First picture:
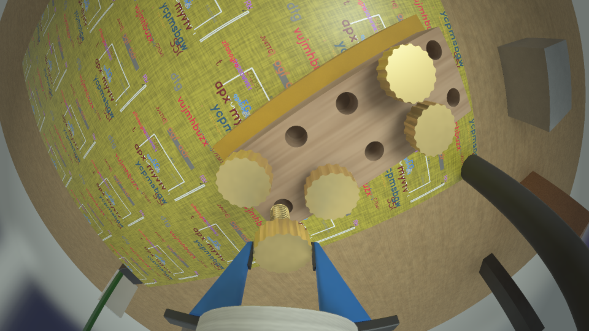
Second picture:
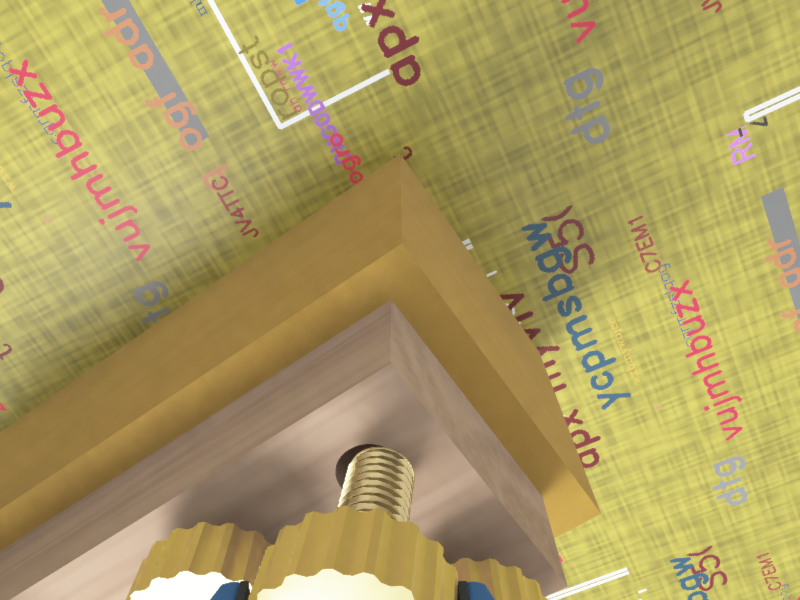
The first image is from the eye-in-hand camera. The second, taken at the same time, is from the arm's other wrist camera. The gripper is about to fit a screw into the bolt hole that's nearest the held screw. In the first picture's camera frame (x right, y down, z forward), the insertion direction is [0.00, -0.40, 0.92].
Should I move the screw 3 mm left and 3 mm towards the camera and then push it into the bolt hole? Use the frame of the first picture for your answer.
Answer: Not yet. That move goes the wrong way. Tilt the screw's rear end 6° left, pivoting on its tip. Shift the screw 3 mm right and 3 mm towards the camera. Then guide it straight in.
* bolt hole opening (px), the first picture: (283, 206)
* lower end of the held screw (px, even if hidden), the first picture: (279, 211)
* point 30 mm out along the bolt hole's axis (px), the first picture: (281, 230)
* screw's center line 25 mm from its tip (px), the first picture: (280, 230)
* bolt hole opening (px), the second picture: (369, 472)
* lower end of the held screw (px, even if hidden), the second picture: (381, 472)
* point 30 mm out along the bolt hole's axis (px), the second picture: (364, 563)
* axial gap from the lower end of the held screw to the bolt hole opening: 3 mm
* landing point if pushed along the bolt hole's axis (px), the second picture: (381, 464)
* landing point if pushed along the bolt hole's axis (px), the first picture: (279, 209)
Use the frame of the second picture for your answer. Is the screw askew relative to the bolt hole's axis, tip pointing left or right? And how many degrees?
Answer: 6° right
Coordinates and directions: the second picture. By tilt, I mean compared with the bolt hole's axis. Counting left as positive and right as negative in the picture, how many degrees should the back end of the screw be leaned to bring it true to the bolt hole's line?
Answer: -6°
